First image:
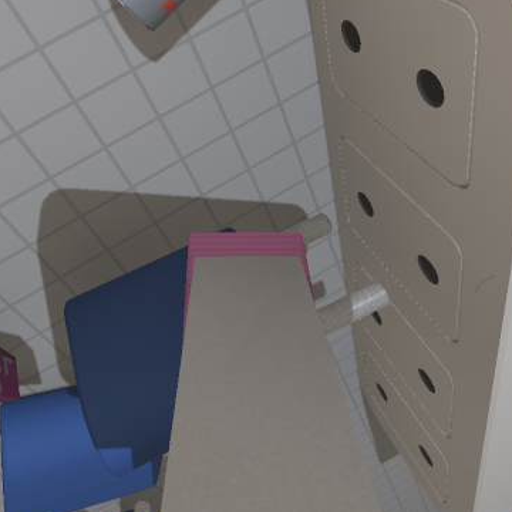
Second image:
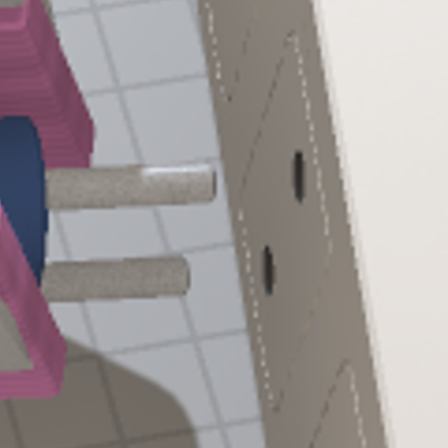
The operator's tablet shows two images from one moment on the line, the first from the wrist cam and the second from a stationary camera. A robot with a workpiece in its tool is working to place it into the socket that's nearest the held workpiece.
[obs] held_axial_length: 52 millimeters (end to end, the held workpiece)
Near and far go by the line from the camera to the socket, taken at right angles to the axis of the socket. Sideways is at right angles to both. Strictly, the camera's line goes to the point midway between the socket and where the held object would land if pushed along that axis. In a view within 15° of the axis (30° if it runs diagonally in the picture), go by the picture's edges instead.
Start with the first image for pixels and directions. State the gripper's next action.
It's lined up and straight, so guide it straight in.
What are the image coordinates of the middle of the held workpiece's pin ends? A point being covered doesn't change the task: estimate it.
(354, 254)
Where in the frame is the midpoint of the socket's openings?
(394, 234)
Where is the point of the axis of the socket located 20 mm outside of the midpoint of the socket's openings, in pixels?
(301, 280)
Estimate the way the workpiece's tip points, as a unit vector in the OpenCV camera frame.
[0.91, -0.39, 0.15]
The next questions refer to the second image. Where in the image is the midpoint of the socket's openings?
(283, 224)
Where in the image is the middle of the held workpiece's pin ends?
(200, 229)
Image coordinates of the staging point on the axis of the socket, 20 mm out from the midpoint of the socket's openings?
(94, 233)
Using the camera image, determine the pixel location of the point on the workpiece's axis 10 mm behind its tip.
(105, 234)
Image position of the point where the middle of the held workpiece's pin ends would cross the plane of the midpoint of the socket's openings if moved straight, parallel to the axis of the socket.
(283, 225)
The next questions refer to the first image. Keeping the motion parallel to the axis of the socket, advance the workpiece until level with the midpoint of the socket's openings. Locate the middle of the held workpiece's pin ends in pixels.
(394, 234)
